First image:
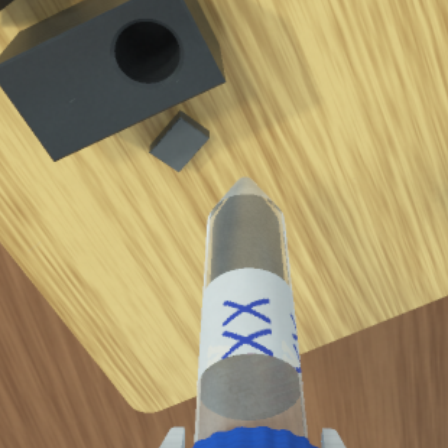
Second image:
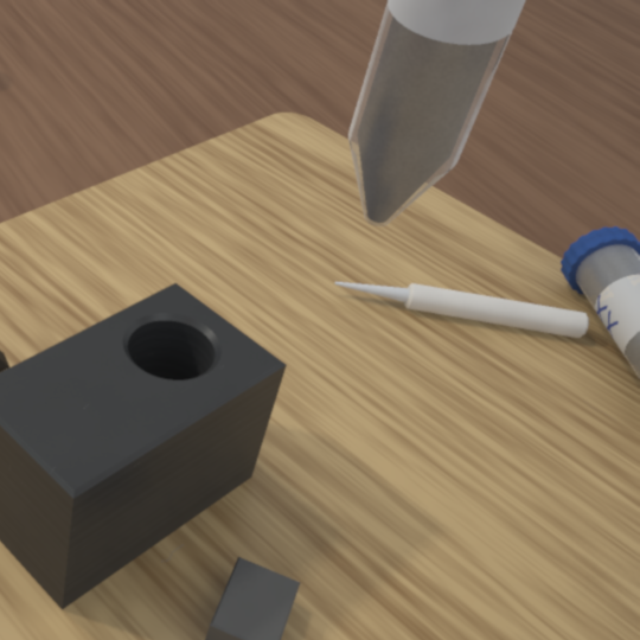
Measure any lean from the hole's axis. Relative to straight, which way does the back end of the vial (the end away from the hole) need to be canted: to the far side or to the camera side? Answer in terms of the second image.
Far side
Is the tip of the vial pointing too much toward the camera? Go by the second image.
No
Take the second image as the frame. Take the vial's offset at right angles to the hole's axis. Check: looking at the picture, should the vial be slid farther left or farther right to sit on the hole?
Farther left
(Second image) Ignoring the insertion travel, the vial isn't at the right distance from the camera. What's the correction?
Move it farther from the camera.
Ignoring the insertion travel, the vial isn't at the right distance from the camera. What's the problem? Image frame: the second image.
It's too close to the camera.
